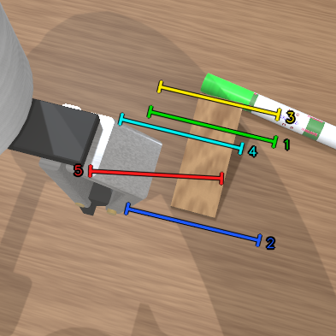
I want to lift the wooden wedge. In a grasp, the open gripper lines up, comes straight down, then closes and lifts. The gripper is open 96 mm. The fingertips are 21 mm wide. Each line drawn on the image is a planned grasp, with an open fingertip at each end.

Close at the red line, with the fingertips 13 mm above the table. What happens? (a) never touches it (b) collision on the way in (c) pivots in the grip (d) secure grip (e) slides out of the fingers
b
